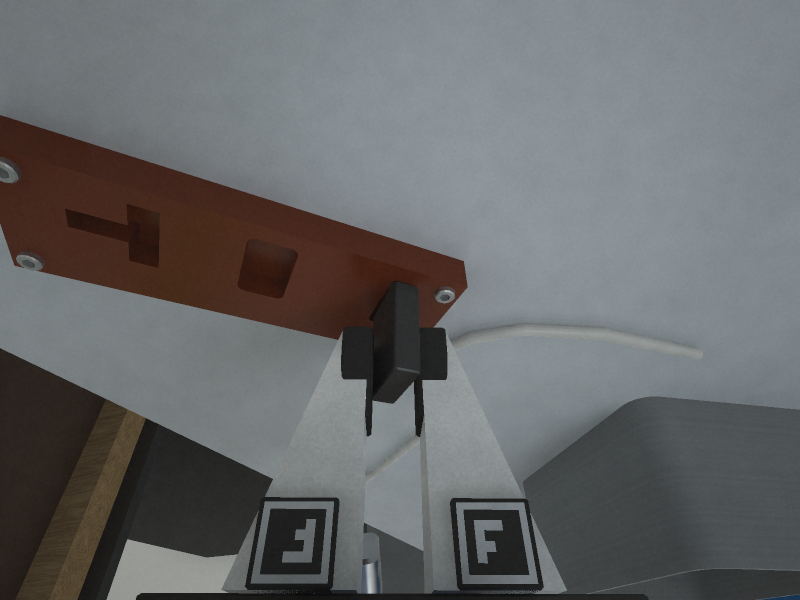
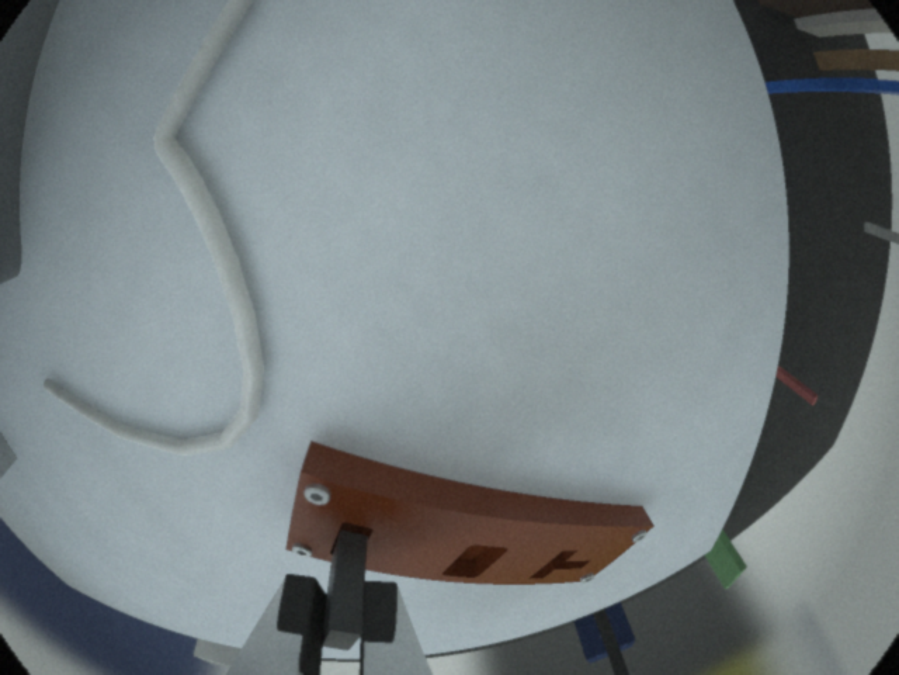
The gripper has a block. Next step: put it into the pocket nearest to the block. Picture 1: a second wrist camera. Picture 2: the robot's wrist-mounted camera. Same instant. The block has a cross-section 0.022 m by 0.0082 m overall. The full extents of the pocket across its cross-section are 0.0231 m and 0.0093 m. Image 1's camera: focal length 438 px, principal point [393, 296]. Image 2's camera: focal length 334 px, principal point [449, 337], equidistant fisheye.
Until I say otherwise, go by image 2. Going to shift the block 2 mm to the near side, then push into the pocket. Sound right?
Not yet. Twist the block 2.5 degrees clockwise, as seen from its rear end. Then make that move, and guide it straight in.
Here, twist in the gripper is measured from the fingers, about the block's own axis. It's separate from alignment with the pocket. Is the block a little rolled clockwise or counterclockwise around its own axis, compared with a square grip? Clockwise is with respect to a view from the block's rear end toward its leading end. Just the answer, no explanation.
Clockwise
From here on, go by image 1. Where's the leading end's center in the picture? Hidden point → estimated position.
[394, 302]
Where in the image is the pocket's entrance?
[392, 304]
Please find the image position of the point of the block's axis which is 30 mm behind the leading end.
[394, 385]
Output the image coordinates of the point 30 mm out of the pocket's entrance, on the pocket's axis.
[392, 383]
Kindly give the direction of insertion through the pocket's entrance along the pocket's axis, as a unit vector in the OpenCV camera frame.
[0.00, -0.77, 0.64]
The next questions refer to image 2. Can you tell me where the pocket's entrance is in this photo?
[350, 543]
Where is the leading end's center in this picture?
[348, 549]
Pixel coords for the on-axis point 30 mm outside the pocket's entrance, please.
[341, 633]
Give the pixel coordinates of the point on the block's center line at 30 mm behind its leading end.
[340, 638]
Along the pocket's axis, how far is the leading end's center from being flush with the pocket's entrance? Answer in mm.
1 mm
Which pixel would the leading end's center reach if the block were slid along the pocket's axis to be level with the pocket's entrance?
[348, 546]
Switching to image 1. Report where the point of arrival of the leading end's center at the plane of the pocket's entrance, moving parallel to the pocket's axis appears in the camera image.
[394, 300]
